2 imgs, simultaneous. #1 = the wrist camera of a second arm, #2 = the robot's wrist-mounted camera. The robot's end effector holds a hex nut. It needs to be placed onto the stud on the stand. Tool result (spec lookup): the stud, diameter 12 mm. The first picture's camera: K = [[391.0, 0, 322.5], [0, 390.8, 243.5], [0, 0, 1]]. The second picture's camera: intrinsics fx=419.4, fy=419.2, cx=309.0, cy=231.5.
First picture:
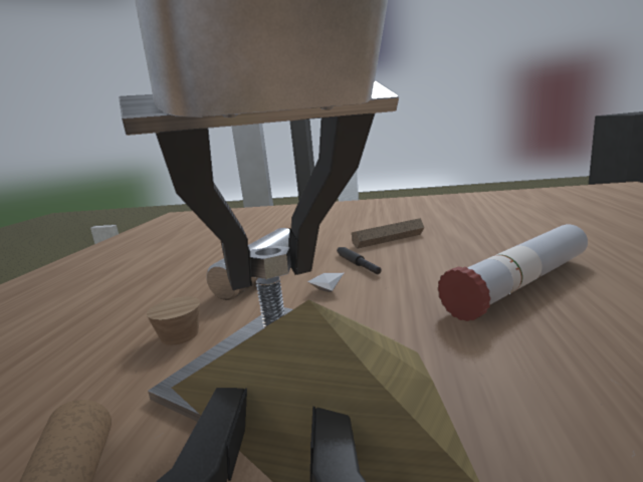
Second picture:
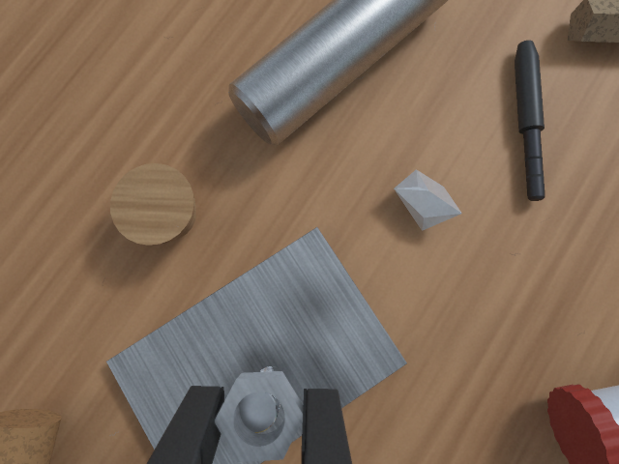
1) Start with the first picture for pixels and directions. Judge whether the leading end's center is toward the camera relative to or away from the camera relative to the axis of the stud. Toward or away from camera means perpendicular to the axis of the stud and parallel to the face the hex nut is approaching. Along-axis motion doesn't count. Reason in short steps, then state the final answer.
The first picture: leading end at x=270, y=271, stud at x=267, y=279
The second picture: leading end at x=263, y=408, stud at x=256, y=411
Let g be the gap along the axis, d the offset away from the first picture's camera, and s the offset to the right in the first picture
s ≈ 1.7 mm
In the first picture it looks 3.5 mm out along the axis: 0.94 g + 0.35 d = 3.5
In the second picture it looks -1.3 mm out along the axis: 0.27 g - 0.94 d - 0.21 s = -1.3
Solving: g = 3.0 mm, d = 1.9 mm
=> Away
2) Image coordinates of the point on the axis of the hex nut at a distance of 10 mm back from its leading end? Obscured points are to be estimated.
x=268, y=252
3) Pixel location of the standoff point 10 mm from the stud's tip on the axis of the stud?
x=265, y=259
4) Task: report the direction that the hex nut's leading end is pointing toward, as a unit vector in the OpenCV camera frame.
[0.08, 0.96, 0.27]
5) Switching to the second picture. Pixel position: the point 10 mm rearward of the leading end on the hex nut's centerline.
x=259, y=418
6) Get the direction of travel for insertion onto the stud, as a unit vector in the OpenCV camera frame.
[0.01, 0.16, 0.99]
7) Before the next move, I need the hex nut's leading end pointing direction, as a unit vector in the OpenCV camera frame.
[-0.02, 0.17, 0.98]
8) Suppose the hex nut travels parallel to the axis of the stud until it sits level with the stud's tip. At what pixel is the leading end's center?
x=264, y=406
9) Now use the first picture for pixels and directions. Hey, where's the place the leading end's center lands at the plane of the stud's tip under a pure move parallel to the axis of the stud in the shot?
x=271, y=277
